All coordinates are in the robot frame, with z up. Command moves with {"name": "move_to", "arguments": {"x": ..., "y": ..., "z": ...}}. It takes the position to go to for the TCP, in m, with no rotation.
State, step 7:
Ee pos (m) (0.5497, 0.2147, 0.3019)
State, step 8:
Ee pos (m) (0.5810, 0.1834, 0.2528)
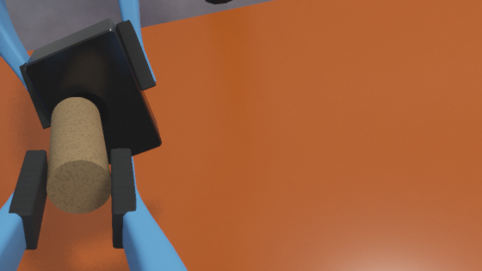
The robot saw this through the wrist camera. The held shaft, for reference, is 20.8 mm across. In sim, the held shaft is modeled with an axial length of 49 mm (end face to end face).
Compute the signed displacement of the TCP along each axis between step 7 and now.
(0.0313, -0.0313, -0.0491)
